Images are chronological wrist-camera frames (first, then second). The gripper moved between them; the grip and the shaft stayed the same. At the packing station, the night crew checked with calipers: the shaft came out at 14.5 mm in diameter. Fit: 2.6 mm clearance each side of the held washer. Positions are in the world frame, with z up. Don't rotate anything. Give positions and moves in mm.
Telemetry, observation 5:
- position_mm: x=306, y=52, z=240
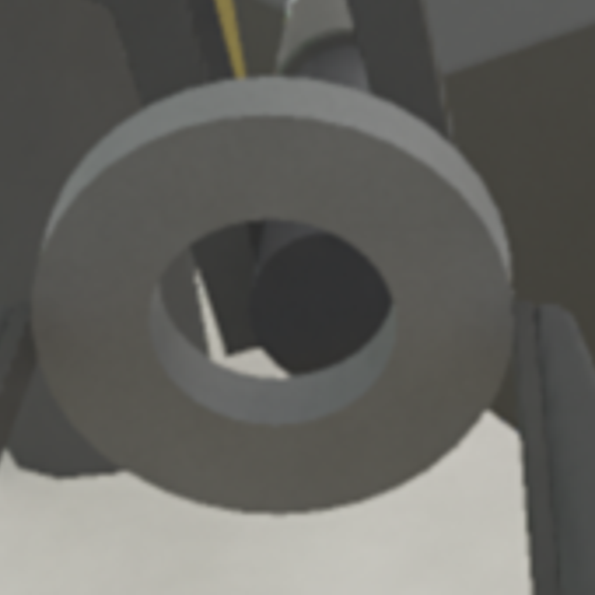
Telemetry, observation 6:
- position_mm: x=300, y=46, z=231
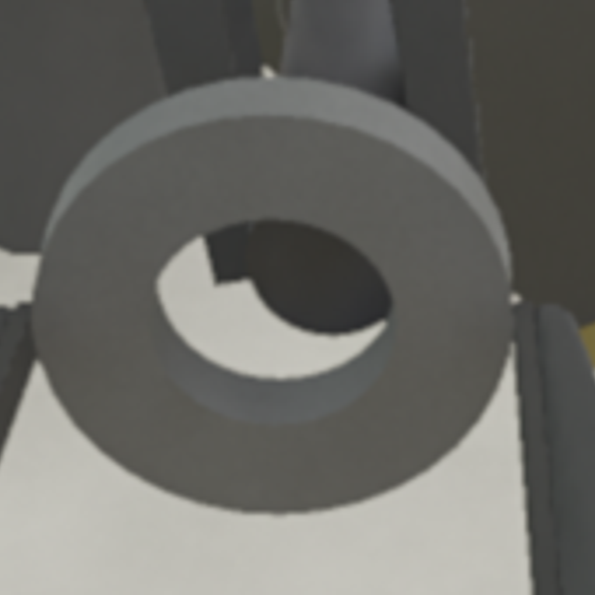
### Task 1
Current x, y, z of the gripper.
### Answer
x=300, y=46, z=231

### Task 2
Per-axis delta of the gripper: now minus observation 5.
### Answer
x=-6, y=-6, z=-9
